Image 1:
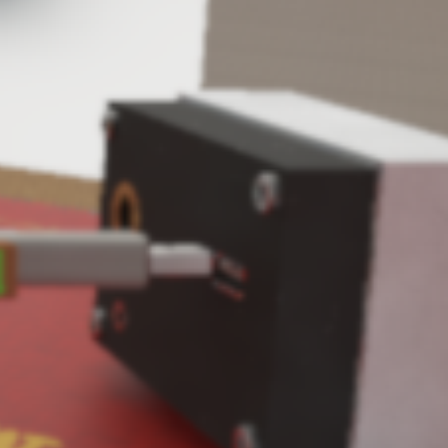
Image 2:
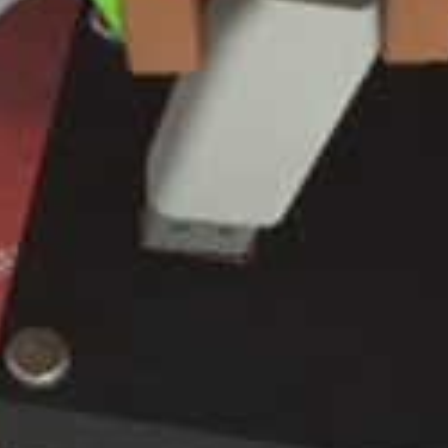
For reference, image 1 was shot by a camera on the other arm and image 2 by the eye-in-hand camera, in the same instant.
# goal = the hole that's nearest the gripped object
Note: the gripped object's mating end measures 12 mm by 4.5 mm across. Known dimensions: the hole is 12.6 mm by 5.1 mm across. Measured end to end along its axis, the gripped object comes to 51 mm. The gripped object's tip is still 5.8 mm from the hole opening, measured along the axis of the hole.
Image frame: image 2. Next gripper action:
Swing the gripped object's rear end 10.0° to the left, pivoting on its tip. Roll it 9.0° clockwise, as seen from its rear end. Move the gripped object 1 mm to the right and 3 mm away from the viewer. Then guide it straight in.
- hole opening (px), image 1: x=227, y=275
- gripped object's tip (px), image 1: x=202, y=260
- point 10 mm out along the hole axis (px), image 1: x=180, y=277
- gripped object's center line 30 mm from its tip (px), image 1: x=47, y=258
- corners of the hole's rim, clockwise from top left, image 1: x=214, y=254, x=242, y=270, x=240, y=296, x=212, y=279
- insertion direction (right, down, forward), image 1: [0.90, -0.02, 0.43]
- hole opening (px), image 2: x=198, y=234
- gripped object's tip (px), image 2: x=192, y=234
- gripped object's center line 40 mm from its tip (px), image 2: x=283, y=44
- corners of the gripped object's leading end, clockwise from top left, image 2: x=142, y=212, x=243, y=222, x=243, y=256, x=141, y=246
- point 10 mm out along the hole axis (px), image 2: x=202, y=192
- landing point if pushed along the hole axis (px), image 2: x=190, y=257
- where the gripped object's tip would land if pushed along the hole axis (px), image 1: x=229, y=259
